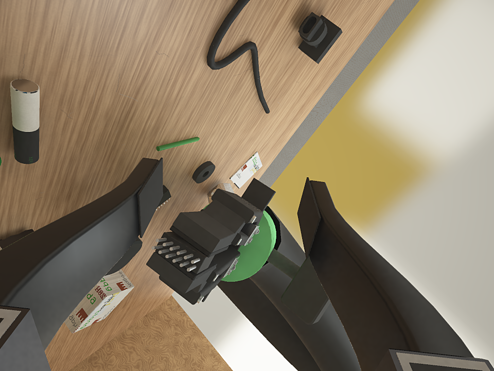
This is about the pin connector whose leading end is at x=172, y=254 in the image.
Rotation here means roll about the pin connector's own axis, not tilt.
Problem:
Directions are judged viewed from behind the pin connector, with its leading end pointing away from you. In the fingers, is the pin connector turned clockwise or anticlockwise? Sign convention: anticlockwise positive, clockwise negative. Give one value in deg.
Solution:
-5
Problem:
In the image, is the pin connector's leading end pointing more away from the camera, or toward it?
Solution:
Toward
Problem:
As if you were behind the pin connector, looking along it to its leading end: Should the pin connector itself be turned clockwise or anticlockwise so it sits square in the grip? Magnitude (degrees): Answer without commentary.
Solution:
5° anticlockwise
